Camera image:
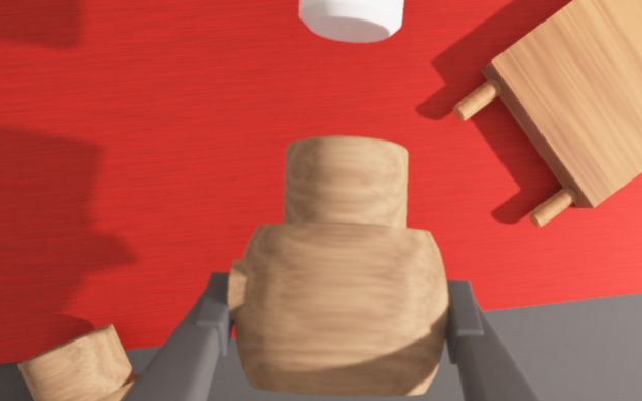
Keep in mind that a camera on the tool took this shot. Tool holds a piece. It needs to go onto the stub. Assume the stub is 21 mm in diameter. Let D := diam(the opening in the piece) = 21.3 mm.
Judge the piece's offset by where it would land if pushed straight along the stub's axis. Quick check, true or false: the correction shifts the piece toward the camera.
True
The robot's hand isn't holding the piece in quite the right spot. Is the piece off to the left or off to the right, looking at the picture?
It's off to the right.
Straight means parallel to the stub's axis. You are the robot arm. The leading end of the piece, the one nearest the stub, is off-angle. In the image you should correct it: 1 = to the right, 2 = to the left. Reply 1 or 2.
1
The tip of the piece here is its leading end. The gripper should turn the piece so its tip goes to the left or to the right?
So the tip goes to the right.
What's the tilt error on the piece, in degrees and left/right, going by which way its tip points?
2.8° left
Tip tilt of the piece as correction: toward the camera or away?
As correction, the tip should be tilted 6.3° toward the camera.
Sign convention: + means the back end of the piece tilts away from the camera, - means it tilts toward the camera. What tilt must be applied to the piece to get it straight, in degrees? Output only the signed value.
+6.3
